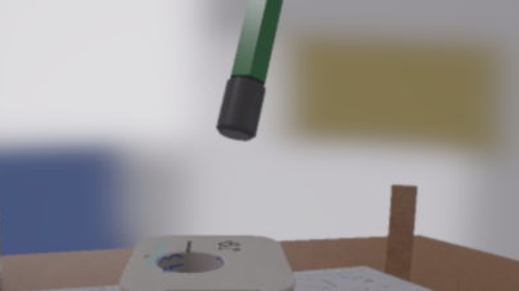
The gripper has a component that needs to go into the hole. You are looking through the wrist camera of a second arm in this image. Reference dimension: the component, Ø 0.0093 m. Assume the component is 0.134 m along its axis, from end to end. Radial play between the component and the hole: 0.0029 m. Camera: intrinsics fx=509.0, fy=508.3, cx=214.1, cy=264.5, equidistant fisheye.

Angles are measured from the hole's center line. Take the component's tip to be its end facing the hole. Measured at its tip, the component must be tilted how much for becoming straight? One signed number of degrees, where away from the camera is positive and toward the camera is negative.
+20°
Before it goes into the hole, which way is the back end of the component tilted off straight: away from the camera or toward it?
The back end is tilted 20° away from the camera.
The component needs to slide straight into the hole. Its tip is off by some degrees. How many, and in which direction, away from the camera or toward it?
20 degrees, toward the camera.
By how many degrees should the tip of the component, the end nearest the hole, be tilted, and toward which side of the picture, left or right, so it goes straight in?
13° to the right
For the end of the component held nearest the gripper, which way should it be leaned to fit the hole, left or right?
left
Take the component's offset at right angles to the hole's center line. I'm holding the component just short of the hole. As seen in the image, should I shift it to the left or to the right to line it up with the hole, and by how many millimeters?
To the left, 9.9 mm
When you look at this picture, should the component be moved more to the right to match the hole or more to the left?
left
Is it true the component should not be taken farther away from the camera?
Yes
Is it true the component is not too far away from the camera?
No
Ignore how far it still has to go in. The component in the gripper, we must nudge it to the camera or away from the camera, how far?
To the camera, 7.0 mm.
